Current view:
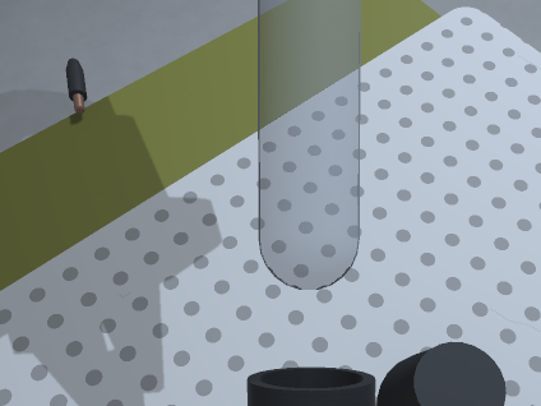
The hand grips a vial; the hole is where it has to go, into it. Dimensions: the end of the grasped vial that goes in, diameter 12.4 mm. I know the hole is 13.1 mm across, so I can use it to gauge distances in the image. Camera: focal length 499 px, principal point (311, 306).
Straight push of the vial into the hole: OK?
Yes. It's lined up and straight, so guide it straight in.
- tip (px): (309, 289)
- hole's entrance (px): (311, 377)
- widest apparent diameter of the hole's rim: 105 px
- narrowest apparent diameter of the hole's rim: 20 px
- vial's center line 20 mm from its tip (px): (309, 125)
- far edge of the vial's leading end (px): (309, 289)
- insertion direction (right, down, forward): [0.00, 1.00, 0.04]
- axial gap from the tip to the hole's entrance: 11 mm
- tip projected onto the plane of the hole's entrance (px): (309, 377)
